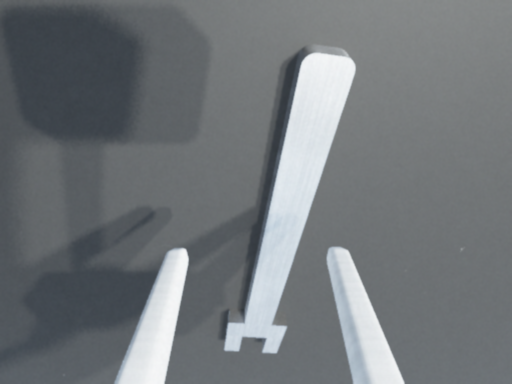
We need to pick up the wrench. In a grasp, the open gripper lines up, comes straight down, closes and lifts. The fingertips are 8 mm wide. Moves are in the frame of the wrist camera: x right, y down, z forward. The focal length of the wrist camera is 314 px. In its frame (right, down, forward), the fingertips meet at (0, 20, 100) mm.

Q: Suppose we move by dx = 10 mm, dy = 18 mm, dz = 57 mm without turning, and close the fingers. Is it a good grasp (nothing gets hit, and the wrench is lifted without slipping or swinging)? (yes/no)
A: yes
